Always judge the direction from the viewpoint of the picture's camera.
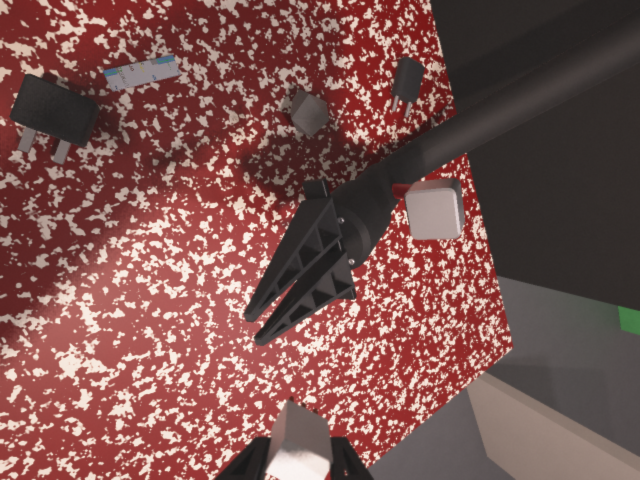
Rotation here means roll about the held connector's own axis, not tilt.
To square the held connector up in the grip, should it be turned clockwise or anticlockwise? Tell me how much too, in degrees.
anticlockwise, 29°
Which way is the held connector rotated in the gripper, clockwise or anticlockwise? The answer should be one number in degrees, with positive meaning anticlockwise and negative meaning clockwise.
-29
